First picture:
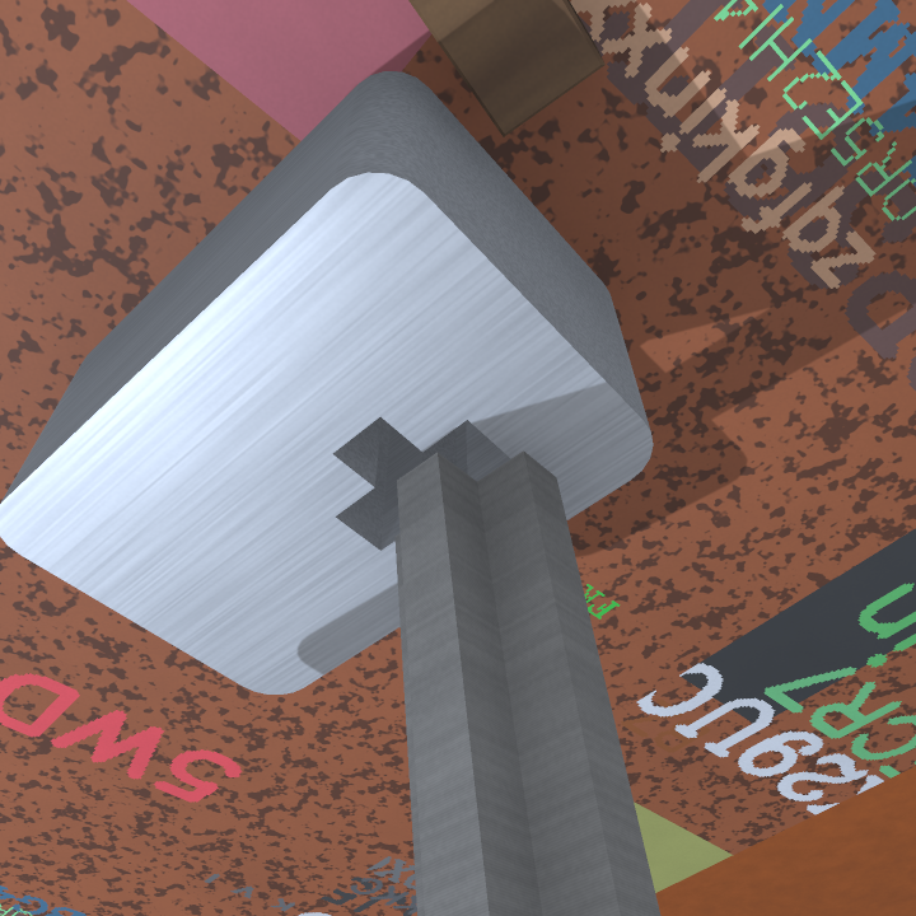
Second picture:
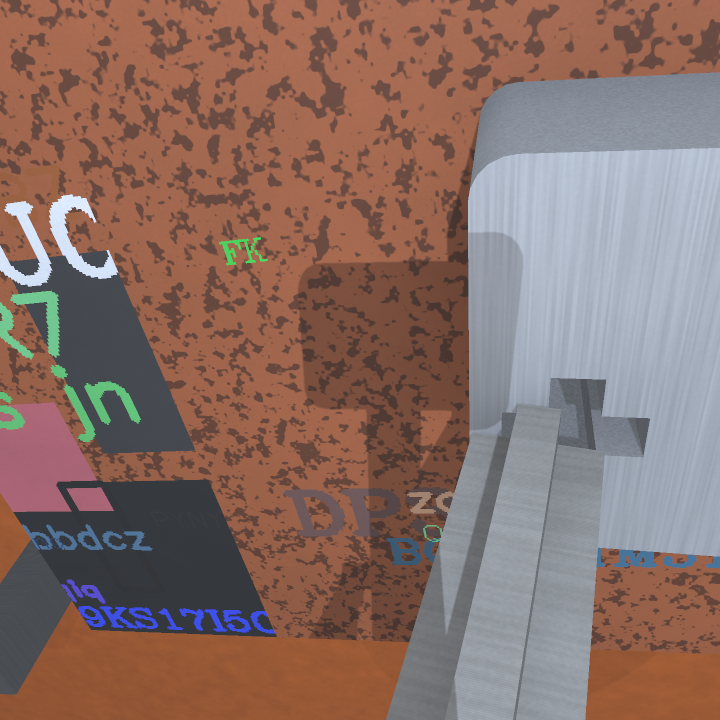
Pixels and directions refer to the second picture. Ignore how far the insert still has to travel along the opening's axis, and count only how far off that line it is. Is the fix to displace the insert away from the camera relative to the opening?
No
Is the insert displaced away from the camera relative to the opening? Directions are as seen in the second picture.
Yes
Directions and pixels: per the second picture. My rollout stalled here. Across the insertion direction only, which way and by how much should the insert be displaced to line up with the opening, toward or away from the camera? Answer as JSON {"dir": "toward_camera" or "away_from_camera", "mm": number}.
{"dir": "toward_camera", "mm": 4}
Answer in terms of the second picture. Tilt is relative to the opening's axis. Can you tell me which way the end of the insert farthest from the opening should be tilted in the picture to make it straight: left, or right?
Right
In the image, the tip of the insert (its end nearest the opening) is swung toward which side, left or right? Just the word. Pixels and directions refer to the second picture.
right
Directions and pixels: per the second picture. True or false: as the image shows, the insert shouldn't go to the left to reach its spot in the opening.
True
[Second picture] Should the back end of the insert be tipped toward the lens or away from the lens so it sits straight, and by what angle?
Away from the lens, 2°
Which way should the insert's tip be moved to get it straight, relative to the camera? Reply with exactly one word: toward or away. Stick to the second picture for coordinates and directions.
toward
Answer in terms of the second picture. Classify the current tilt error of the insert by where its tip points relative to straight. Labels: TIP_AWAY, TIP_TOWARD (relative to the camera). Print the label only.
TIP_AWAY
